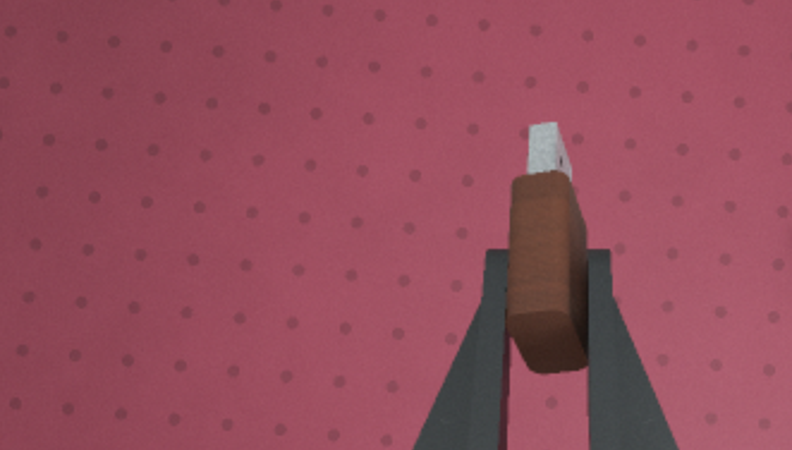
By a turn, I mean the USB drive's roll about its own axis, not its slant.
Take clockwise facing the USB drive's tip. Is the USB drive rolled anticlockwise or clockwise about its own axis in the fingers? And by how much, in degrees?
clockwise, 12°
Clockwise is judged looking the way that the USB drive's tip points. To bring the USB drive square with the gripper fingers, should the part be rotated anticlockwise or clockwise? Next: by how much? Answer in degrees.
clockwise, 12°
